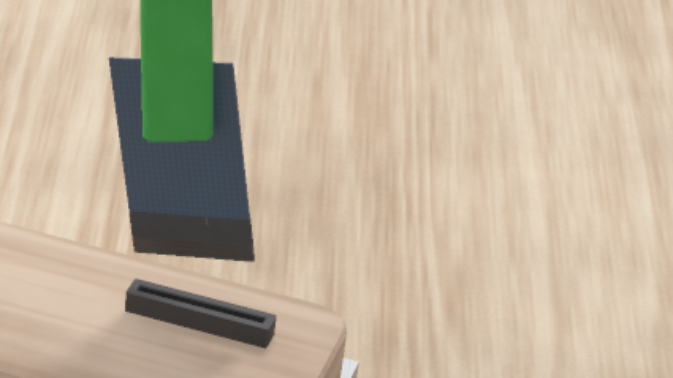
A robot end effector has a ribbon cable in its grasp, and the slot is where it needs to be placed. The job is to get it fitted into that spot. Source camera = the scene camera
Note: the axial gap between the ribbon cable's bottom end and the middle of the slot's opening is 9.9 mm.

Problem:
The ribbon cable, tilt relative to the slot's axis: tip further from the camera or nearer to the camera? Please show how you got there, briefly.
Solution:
If it were straight, the ribbon cable would be seen about 56° from end-on
It's seen about 62° from end-on
Its tail end leans 62 - 56 = 6° further from the camera, so its tip points nearer to the camera
Answer: nearer
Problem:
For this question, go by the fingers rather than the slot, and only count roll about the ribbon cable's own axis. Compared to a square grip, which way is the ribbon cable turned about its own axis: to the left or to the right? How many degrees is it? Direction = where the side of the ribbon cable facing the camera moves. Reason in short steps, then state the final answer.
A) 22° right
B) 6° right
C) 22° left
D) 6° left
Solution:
Across its tip, its midline runs from (135, 251) to (253, 261)
Square in the fingers, that would run from (131, 262) to (257, 249)
So it's rolled about 22° to the left
Answer: C
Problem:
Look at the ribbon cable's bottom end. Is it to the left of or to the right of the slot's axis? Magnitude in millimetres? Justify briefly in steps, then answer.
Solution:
Tip at (194, 256), slot at (200, 303)
Gap along the axis ≈ 9.9 mm
Pushed straight in, it lands at (190, 294)
Its miss has a component of 11.1 px to the left
Scale that way ≈ 4.64 px/mm
Offset = 11.1 / 4.64 = 2.4 mm
Answer: left, 2.4 mm
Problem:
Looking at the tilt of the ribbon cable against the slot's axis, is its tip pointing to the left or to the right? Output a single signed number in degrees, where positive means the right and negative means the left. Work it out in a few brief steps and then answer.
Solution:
Tip at (194, 256)
20 mm back along its center line: (183, 172)
If it were straight, that would be at (201, 177)
The difference has a component of 17.6 px to the left
At about 4.76 px/mm, that's 17.6 / 4.76 = 3.7 mm
Its tail end leans asin(3.7 / 20) = 11° that way, so its tip points to the right
Answer: +11
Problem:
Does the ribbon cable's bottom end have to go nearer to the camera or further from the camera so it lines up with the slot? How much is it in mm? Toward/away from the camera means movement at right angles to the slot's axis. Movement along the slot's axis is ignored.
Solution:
nearer, 3.3 mm
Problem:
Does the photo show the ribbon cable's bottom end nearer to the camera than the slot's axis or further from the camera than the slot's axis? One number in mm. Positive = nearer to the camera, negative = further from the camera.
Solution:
-3.3
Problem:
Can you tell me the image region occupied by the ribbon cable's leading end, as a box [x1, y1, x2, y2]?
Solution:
[135, 250, 254, 262]
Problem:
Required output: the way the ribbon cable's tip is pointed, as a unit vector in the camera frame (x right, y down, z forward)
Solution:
[0.13, 0.88, 0.45]
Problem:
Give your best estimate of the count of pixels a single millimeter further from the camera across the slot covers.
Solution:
2.6
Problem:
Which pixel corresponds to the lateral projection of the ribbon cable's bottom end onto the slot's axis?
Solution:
(204, 265)
